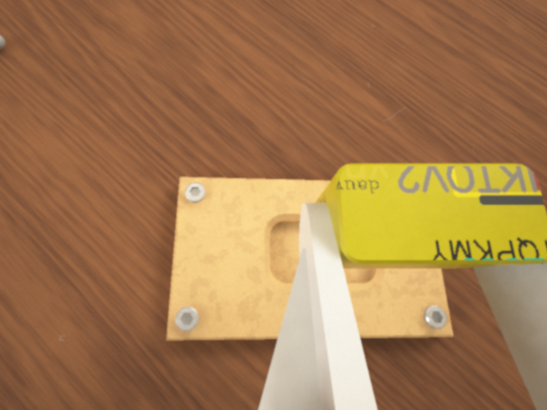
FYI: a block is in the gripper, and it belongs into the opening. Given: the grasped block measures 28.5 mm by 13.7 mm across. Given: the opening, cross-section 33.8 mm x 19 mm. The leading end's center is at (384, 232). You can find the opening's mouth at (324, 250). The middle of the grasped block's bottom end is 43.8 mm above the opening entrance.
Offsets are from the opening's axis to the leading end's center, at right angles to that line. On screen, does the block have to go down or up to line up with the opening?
Up
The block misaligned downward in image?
Yes
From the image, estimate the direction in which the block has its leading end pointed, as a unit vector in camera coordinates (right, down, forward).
[0.00, 0.33, 0.94]
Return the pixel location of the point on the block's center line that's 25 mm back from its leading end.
(443, 210)
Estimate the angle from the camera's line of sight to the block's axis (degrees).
20 degrees
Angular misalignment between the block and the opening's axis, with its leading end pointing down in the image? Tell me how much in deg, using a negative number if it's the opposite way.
0
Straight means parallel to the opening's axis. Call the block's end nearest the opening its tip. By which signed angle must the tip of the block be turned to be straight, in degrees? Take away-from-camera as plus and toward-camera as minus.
-5°
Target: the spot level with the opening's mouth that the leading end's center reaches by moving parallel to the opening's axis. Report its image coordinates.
(327, 255)
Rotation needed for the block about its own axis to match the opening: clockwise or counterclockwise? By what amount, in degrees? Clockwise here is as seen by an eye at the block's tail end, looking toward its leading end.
0 degrees
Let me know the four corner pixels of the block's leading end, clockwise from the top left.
(313, 201), (447, 201), (458, 266), (317, 266)
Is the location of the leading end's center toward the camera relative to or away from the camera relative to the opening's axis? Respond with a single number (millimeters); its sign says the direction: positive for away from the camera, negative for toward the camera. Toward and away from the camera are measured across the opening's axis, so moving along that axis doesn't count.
0.3
